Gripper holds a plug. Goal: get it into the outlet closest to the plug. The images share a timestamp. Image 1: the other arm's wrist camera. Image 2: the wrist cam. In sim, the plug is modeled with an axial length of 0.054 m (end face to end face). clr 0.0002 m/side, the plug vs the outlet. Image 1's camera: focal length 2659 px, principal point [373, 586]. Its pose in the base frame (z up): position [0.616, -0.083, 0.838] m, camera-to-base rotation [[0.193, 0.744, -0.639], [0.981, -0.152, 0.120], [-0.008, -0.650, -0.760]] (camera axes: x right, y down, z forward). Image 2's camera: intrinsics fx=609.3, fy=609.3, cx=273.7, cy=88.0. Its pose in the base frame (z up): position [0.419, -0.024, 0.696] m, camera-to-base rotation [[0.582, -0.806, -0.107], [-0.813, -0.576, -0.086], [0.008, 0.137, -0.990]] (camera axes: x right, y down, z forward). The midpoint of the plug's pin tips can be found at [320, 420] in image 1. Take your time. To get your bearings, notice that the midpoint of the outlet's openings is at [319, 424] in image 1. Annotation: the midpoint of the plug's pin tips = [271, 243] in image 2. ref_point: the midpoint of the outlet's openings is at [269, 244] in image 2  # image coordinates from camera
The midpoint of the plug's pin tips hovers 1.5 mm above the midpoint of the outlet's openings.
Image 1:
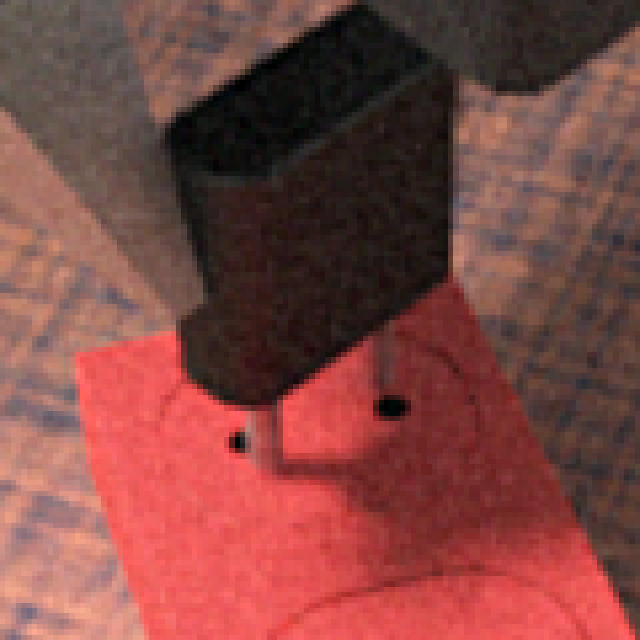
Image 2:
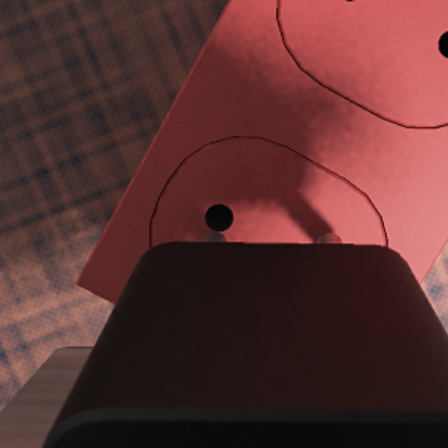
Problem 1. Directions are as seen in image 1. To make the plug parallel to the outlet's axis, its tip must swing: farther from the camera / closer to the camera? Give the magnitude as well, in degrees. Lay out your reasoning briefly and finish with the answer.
Tip at [320, 420]
50 mm back along its center line: [313, 109]
If it were straight, that would be at [310, 105]
The difference has a component of 3.8 px closer to the camera
At about 5.81 px/mm, that's 3.8 / 5.81 = 0.7 mm
Its tail end leans asin(0.7 / 50) = 1° that way, so its tip points farther from the camera
Answer: closer, 1°

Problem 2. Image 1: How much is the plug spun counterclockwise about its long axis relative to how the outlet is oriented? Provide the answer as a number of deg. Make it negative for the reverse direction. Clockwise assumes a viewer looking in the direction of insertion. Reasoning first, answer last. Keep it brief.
Across its tip, its midline runs from [253, 470] to [385, 373]
Matched to the outlet, that would run from [231, 441] to [408, 400]
So it's rolled about 28° counterclockwise
Answer: 28
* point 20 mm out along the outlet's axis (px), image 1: [315, 308]
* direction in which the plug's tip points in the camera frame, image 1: [0.00, 0.64, 0.77]
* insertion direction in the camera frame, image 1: [0.01, 0.65, 0.76]
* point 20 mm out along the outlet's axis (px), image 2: [269, 302]
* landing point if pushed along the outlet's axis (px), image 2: [271, 240]
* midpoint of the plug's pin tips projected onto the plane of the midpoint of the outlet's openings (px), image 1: [320, 429]
